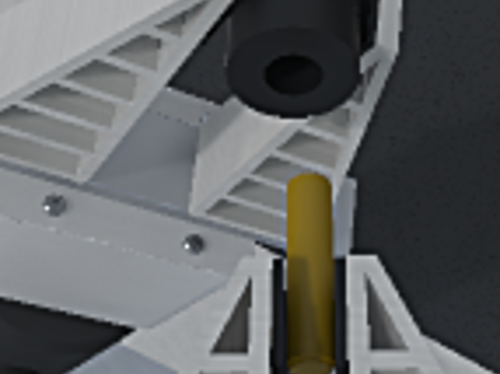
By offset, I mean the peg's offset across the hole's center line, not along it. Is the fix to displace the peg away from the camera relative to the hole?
No
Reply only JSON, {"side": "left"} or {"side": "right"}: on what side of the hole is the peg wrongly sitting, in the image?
{"side": "right"}
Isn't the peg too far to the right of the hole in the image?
Yes
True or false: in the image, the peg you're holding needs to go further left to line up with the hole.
True
